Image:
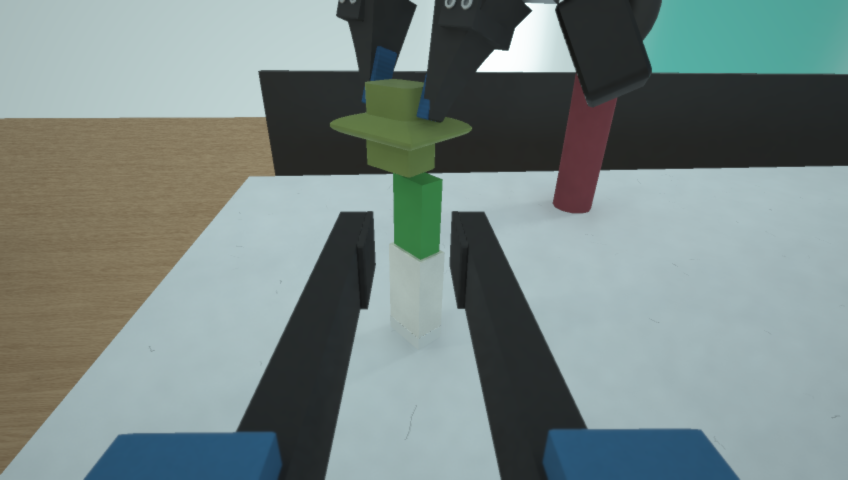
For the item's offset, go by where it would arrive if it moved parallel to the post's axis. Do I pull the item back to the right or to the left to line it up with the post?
right
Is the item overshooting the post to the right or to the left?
left
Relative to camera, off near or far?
Near
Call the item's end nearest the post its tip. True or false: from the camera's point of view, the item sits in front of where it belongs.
True
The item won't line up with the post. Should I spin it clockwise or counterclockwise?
Spin it 8° clockwise.
